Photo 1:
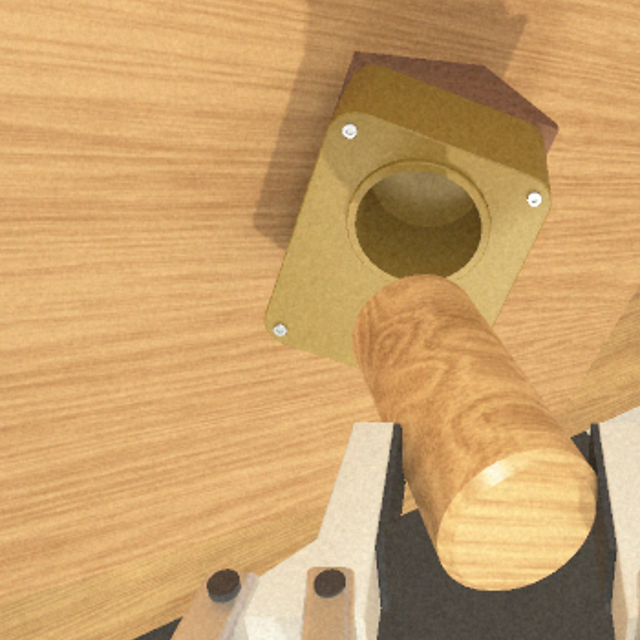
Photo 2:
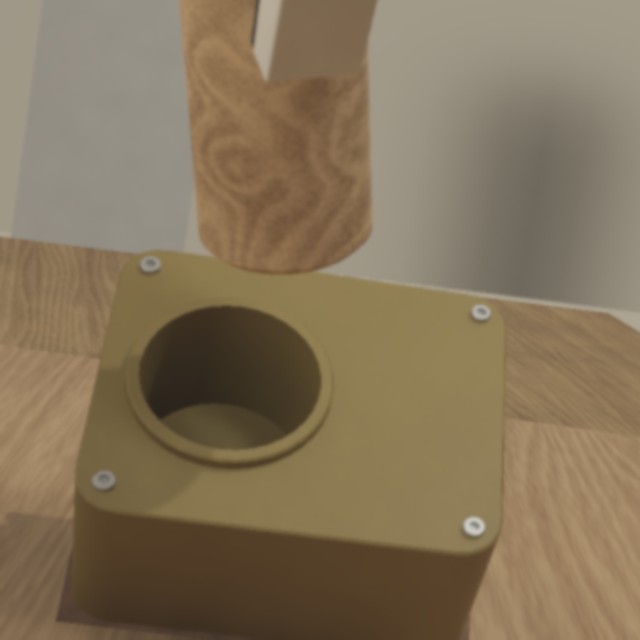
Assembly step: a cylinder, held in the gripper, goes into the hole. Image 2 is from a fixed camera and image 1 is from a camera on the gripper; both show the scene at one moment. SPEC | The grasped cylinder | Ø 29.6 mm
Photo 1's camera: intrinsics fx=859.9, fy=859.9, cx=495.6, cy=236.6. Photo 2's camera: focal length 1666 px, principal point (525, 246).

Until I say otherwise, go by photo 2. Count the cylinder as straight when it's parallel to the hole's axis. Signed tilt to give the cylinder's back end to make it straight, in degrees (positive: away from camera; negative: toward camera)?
-19°
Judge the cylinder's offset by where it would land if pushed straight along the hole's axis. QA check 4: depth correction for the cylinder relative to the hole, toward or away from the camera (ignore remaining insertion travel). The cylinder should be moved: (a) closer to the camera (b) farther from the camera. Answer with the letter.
a
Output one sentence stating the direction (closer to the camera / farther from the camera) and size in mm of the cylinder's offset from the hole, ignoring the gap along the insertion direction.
The cylinder is 3.8 mm farther from the camera.
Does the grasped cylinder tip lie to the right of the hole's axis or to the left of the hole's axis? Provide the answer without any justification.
Right
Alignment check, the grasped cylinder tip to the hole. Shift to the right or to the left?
Left
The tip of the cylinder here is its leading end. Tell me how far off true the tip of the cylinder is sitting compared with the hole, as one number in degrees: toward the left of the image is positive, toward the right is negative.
-11°
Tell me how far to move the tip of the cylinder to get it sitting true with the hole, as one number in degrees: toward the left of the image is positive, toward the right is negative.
11°
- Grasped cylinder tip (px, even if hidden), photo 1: (412, 328)
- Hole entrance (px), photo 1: (418, 228)
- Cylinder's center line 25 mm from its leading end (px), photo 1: (446, 387)
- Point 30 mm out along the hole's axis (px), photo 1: (408, 289)
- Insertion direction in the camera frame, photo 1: [0.00, -0.48, 0.87]
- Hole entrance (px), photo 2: (231, 375)
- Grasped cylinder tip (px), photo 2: (286, 237)
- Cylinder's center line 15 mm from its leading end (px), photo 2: (282, 159)
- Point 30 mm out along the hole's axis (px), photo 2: (246, 270)
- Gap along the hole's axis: 35.7 mm
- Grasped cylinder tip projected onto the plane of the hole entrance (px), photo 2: (265, 363)
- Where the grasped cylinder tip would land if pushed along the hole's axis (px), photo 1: (424, 251)
